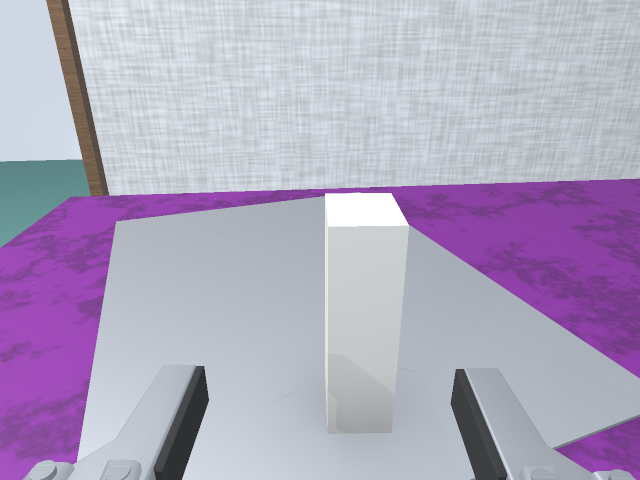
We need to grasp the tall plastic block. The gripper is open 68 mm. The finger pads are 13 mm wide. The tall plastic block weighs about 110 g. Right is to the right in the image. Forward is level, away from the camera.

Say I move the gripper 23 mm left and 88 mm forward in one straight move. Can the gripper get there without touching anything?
No

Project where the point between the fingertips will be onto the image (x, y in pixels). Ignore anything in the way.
[276, 249]

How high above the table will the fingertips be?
78 mm
